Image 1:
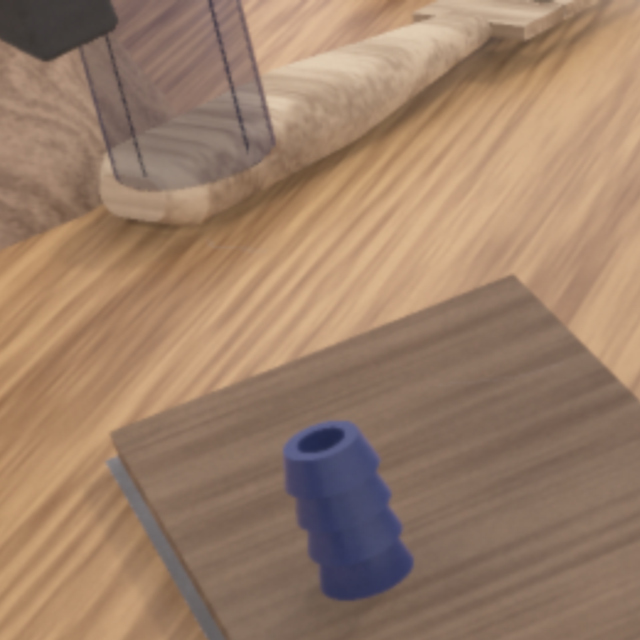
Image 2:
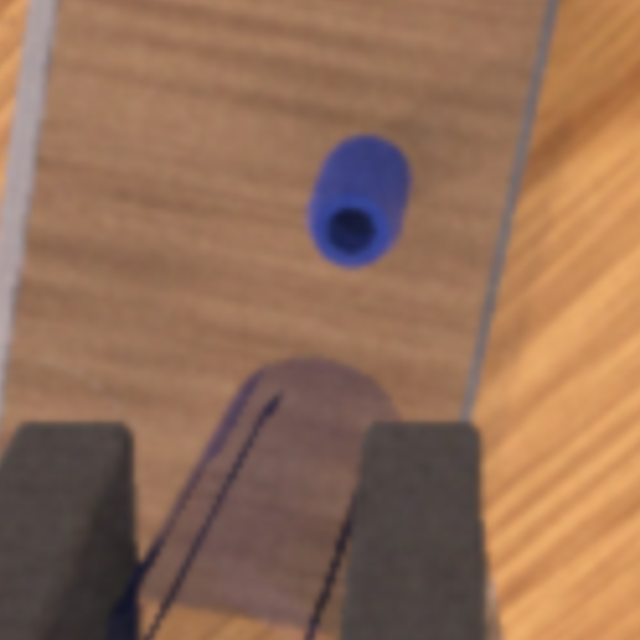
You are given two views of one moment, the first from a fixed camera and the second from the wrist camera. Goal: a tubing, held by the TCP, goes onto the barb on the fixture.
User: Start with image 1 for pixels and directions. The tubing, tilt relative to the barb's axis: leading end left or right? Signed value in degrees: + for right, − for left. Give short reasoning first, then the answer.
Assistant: Leading end at (196, 160)
10 mm back along its center line: (165, 46)
If it were straight, that would be at (157, 49)
The difference has a component of 9.2 px right
At about 12.23 px/mm, that's 9.2 / 12.23 = 0.8 mm
Its rear end leans asin(0.8 / 10) = 5° that way, so its leading end points left
Answer: -5

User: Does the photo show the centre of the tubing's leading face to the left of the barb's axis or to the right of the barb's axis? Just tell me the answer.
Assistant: Left

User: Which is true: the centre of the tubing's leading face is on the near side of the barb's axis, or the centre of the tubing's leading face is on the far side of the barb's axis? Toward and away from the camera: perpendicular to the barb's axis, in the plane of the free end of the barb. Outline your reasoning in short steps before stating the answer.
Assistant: Image 1: leading end at (196, 160), barb at (320, 440)
Image 2: leading end at (315, 442), barb at (350, 230)
Let g be the gap along the axis, d the offset away from image 1's camera, and s the offset to the right in image 1
s ≈ -2.1 mm
In image 1 it looks 25.4 mm out along the axis: 0.9 g + 0.43 d = 25.4
In image 2 it looks 15.3 mm out along the axis: 0.37 g + 0.93 d - 0.03 s = 15.3
Solving: g = 25.2 mm, d = 6.4 mm
Answer: Far side

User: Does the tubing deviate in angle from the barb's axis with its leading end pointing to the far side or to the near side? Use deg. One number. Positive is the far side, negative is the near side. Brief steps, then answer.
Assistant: If it were straight, the tubing would be seen about 70° from end-on
It's seen about 72° from end-on
Its rear end leans 72 - 70 = 2° to the far side, so its leading end points to the near side
Answer: -2
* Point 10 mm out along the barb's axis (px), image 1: (285, 339)
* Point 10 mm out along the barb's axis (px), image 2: (337, 275)
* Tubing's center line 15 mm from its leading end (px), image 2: (267, 555)
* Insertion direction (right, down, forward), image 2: [0.03, -0.22, 0.97]
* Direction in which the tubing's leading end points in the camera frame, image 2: [0.11, -0.22, 0.97]
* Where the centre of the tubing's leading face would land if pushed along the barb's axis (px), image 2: (351, 304)
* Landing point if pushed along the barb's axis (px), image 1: (286, 418)
